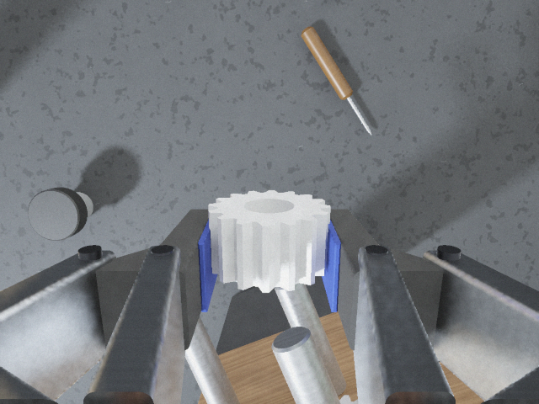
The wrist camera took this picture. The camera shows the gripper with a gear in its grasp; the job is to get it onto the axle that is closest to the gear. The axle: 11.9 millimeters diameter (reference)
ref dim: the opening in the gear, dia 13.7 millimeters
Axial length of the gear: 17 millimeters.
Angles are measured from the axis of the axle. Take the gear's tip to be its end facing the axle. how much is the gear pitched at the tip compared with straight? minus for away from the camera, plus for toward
-11.0°

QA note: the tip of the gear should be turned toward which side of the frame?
Right

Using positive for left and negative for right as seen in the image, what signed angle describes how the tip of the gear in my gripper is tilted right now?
20.8°

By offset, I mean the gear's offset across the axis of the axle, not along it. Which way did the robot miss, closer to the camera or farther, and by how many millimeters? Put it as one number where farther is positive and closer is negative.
+2.7 mm

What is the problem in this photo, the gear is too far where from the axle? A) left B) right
B

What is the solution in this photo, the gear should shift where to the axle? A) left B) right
A
